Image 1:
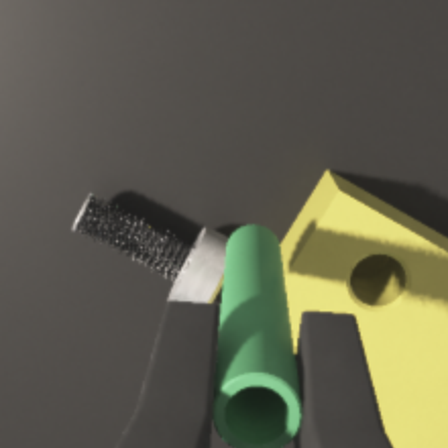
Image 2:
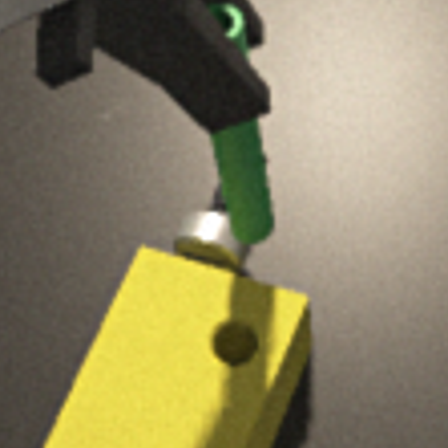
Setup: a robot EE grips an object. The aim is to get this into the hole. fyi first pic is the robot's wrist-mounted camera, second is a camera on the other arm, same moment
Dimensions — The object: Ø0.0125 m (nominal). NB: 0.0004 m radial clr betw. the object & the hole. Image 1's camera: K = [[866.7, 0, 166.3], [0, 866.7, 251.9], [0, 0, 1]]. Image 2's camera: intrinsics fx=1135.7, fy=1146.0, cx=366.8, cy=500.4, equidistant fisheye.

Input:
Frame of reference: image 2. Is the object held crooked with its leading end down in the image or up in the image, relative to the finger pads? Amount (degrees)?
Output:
0°
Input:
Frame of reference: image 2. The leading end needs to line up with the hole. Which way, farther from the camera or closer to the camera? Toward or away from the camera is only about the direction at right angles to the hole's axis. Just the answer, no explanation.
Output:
closer
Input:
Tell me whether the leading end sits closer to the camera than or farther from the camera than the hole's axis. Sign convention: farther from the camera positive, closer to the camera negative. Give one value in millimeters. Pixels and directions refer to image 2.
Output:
+30.0
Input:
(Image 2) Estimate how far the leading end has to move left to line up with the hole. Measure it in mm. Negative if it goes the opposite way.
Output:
+11.1
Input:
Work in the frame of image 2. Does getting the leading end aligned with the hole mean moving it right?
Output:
no
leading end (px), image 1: (253, 250)
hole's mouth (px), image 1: (378, 281)
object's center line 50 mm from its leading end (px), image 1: (255, 329)
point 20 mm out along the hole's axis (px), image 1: (392, 308)
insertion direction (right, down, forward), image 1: [0.08, -0.26, 0.96]
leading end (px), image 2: (252, 225)
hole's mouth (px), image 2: (234, 342)
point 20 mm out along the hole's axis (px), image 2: (226, 307)
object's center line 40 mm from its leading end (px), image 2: (236, 139)
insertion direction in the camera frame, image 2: [0.00, 0.32, 0.95]
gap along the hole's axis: 9.7 mm
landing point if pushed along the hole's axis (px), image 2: (255, 243)
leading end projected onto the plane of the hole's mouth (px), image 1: (252, 240)
